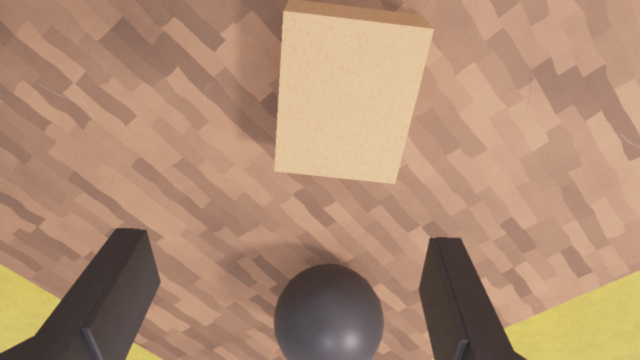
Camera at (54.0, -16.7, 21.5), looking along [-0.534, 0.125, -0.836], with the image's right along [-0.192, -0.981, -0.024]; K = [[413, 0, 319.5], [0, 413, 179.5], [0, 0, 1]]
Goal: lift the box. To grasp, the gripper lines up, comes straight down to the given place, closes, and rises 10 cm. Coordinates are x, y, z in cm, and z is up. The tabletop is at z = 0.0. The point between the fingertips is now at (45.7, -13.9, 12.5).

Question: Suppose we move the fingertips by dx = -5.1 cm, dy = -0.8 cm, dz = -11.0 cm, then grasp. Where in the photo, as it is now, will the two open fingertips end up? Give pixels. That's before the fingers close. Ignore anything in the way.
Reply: (269, 186) and (406, 189)

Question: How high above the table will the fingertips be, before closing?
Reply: 1.5 cm

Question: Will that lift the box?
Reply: No.
